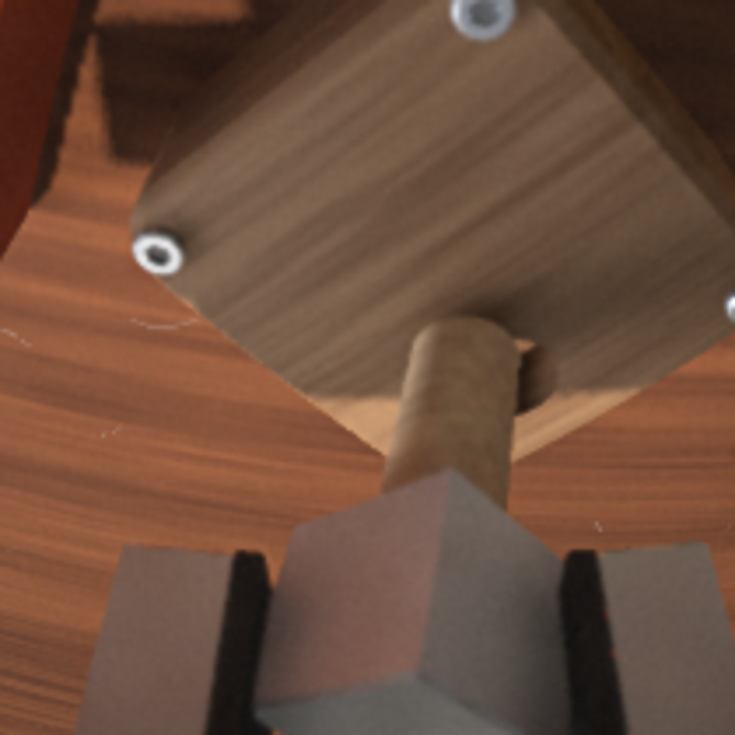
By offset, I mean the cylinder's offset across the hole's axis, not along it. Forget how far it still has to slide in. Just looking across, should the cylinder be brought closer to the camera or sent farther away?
farther away
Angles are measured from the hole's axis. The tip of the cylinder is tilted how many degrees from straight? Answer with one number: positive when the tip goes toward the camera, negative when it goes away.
-4°
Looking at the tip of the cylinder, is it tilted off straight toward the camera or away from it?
Away
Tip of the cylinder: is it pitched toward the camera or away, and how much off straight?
Away, 4°
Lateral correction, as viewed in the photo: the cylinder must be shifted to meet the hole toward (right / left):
Right
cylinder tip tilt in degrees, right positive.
8
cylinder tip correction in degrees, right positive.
-8
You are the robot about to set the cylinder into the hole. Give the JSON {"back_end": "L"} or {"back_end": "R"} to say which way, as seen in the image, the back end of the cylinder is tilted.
{"back_end": "L"}
